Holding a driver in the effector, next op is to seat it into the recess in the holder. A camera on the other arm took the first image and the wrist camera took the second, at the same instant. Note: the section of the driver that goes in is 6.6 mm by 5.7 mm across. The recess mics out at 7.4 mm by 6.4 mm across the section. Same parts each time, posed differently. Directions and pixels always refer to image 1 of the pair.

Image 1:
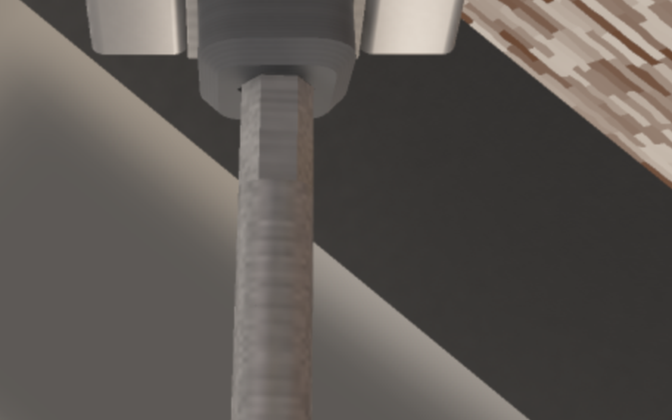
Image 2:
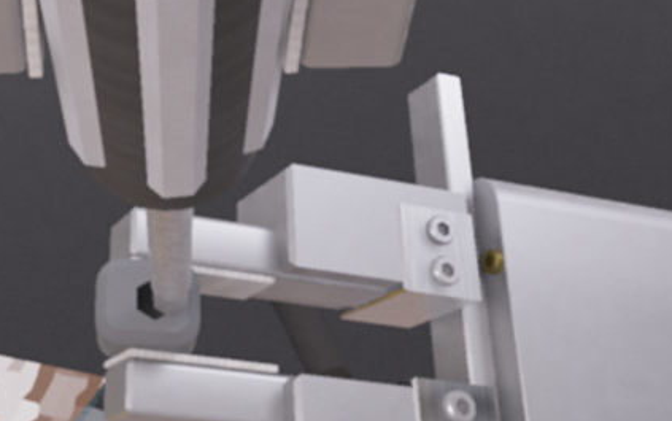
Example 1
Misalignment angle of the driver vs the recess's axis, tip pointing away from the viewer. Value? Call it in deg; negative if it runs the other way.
-2
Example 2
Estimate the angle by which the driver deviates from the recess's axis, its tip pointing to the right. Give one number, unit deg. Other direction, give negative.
2
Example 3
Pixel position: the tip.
[277, 81]

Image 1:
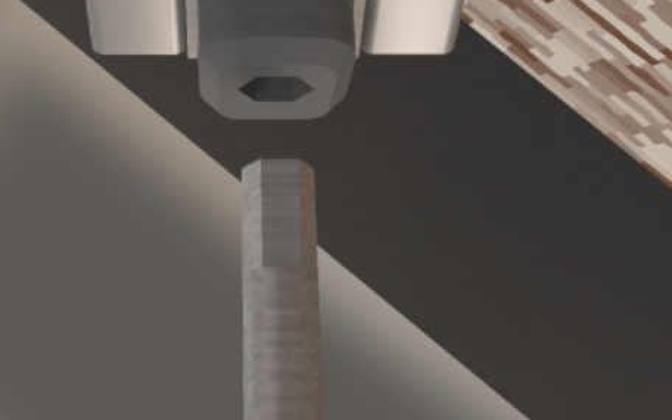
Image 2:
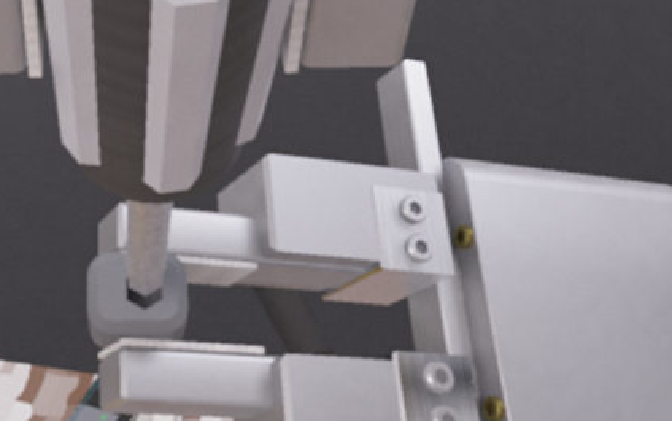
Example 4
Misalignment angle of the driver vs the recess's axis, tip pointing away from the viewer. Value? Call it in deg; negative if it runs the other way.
0
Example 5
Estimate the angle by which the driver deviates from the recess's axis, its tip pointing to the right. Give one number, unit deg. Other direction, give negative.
0
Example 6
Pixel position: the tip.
[277, 164]

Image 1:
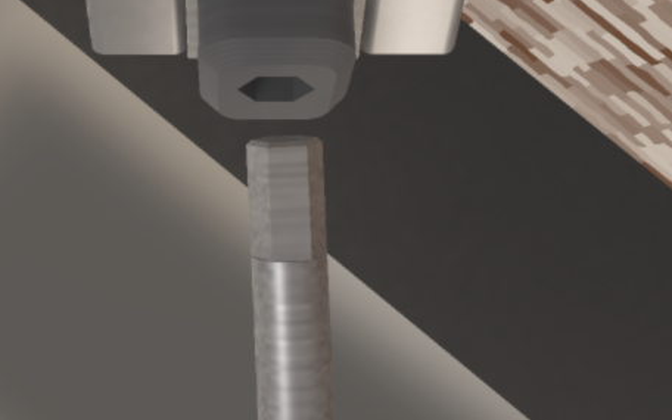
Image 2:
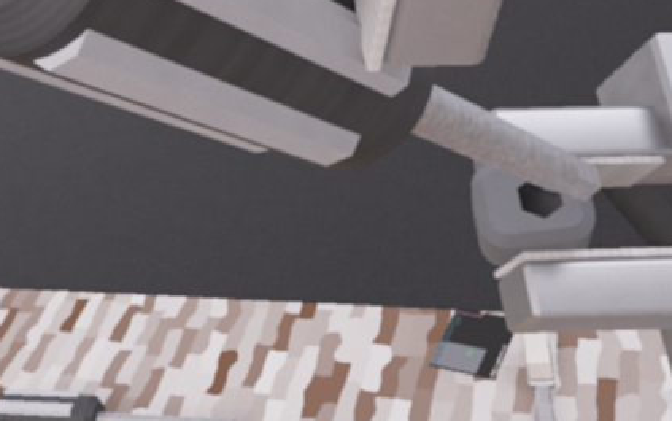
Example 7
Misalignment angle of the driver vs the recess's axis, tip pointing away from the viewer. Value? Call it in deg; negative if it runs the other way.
-25
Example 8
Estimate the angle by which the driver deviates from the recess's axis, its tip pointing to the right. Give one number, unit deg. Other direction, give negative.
-1
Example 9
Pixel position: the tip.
[284, 138]

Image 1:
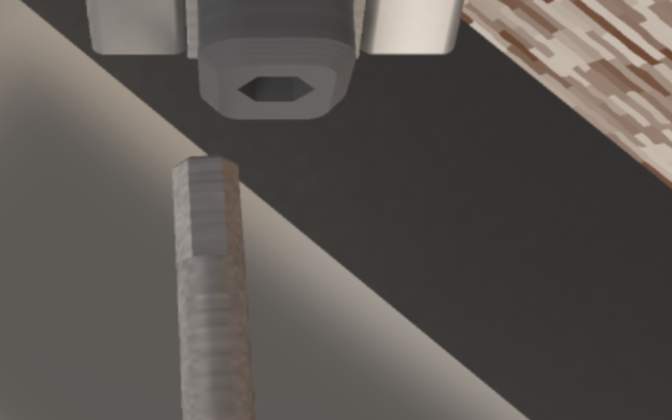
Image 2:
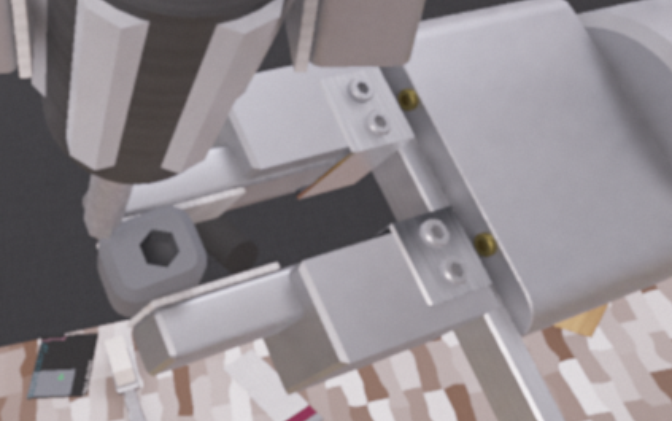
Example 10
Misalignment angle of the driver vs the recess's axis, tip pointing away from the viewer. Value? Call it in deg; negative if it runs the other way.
1
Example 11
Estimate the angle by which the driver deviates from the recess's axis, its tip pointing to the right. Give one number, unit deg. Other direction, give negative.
-4
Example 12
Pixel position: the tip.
[205, 163]

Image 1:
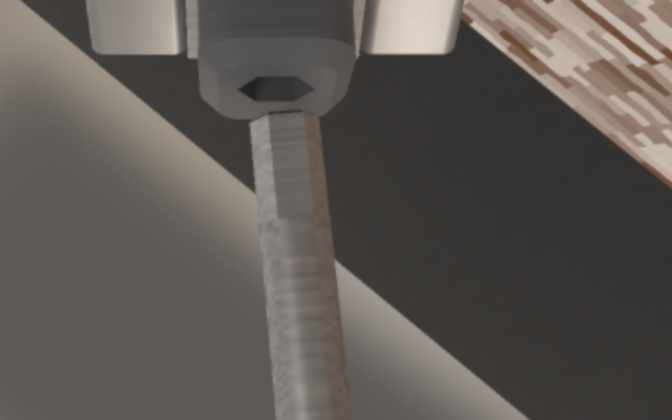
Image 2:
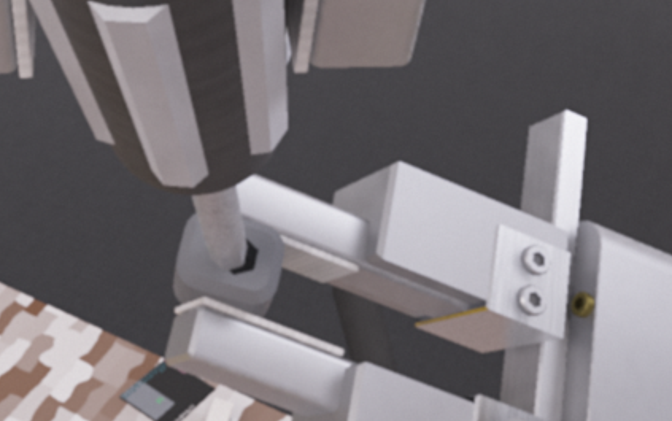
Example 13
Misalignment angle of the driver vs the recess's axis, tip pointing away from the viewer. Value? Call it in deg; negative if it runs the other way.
-7
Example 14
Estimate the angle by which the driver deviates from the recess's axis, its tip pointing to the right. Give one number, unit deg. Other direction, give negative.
-4
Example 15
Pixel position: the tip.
[283, 116]
